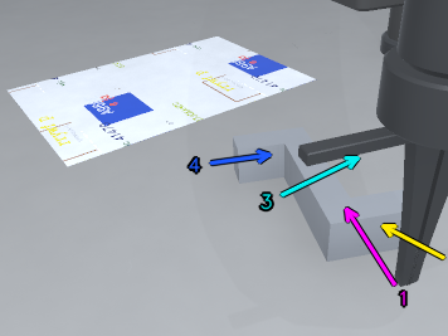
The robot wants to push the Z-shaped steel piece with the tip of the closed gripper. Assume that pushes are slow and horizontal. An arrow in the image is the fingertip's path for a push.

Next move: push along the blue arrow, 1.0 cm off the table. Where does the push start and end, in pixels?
From (211, 163) to (268, 155)

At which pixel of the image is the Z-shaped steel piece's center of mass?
(313, 186)

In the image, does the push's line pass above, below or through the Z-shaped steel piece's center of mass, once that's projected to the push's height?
Above it

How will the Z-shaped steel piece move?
It slides, and turns clockwise by about 20° (seen from above).
